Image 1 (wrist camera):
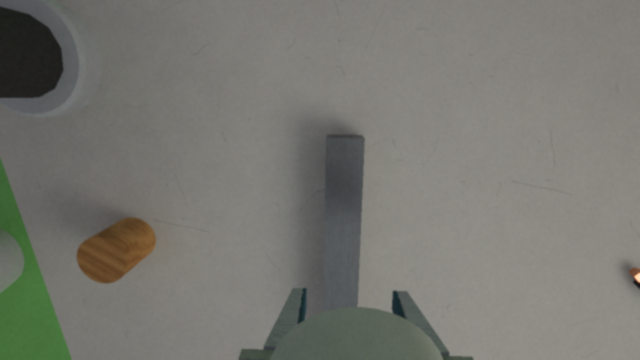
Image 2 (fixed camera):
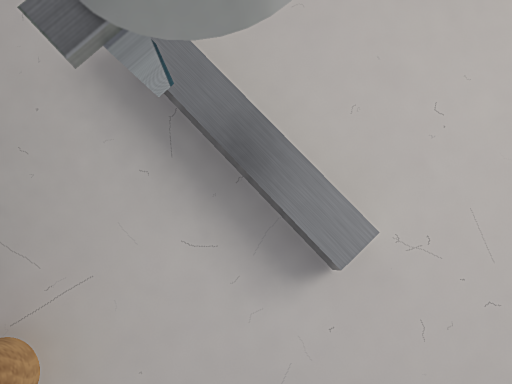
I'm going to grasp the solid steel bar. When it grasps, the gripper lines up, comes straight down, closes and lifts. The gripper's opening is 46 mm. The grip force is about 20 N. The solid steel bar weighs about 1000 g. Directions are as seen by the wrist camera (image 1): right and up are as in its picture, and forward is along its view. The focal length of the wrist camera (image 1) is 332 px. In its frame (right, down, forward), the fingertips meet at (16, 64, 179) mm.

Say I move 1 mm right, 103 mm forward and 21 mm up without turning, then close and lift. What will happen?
It's held firmly, and lifts cleanly.

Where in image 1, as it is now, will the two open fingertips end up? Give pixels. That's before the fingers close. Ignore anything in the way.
(312, 230) and (366, 231)

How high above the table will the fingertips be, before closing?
6 mm

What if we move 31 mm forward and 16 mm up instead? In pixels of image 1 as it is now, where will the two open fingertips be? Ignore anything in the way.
(308, 254) and (381, 255)

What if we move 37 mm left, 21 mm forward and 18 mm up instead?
(247, 254) and (323, 256)
